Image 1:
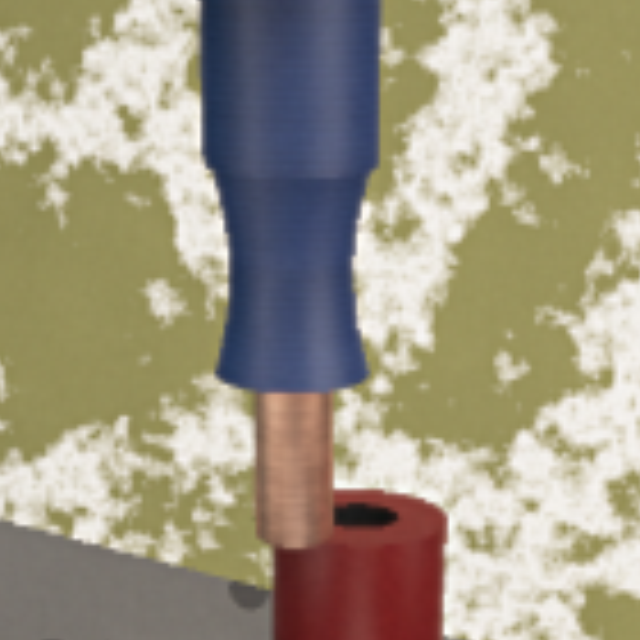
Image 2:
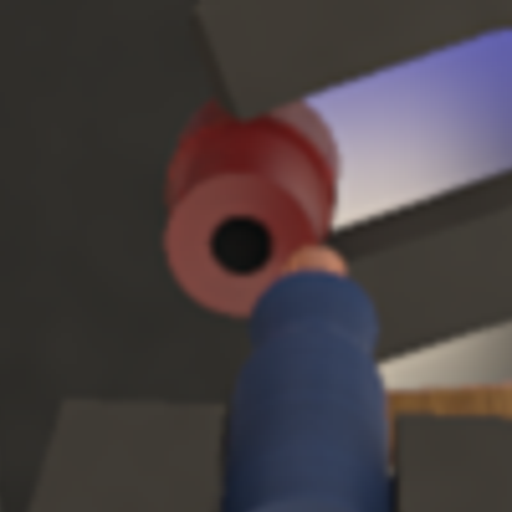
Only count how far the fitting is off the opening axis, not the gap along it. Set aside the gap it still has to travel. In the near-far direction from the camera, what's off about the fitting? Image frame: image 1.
It's too near the camera.

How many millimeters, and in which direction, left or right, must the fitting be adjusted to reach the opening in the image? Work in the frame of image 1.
5.0 mm, right

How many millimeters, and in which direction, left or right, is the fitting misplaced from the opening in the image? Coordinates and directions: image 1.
5.0 mm, left
